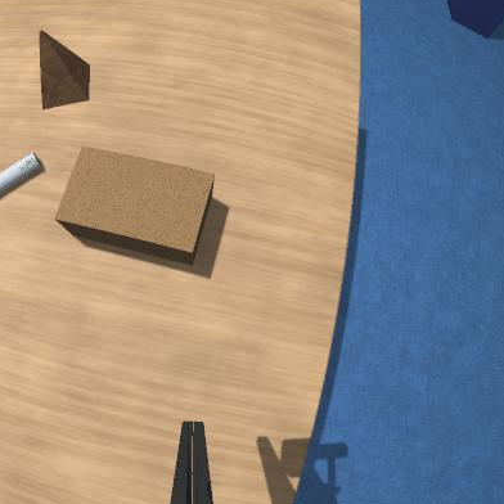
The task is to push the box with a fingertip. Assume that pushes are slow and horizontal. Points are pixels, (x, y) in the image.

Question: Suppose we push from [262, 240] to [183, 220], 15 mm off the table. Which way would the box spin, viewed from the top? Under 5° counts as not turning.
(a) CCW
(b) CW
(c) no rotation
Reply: c
